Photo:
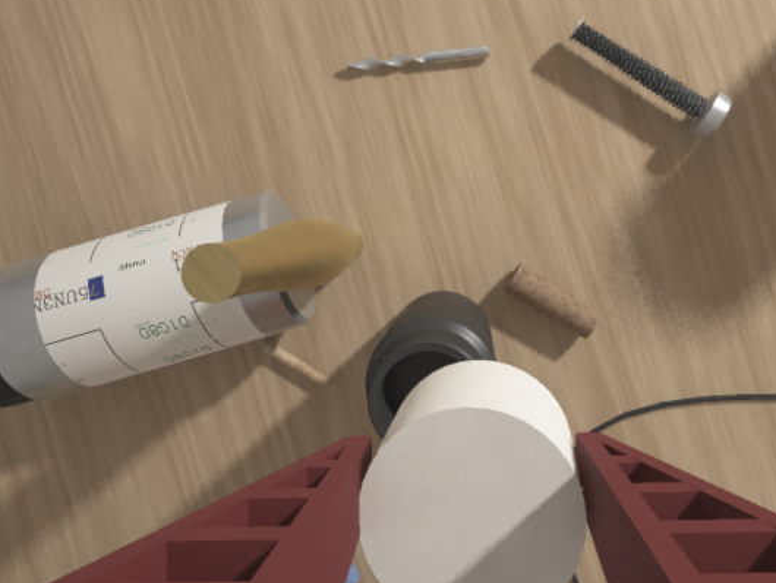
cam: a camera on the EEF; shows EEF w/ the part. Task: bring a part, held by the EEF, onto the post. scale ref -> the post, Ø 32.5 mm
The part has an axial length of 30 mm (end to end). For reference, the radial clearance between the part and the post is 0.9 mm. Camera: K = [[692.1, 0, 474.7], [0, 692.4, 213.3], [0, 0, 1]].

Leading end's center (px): (480, 449)
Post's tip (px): (428, 400)
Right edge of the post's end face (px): (486, 400)
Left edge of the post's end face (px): (369, 401)
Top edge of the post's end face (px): (428, 342)
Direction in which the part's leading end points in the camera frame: [0.06, -0.05, 1.00]
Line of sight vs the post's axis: 15°
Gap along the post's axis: 41.9 mm
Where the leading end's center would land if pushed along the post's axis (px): (478, 397)
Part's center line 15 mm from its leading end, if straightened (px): (481, 476)
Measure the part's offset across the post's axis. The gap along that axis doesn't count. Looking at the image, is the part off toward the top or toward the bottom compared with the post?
It's off toward the top of the image.
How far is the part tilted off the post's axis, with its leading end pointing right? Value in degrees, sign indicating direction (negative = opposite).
4
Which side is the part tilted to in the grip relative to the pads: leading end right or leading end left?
Right
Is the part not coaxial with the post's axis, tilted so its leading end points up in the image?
Yes
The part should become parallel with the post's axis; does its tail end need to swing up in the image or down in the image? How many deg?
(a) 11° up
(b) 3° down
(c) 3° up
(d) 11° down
c
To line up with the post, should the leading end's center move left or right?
Left
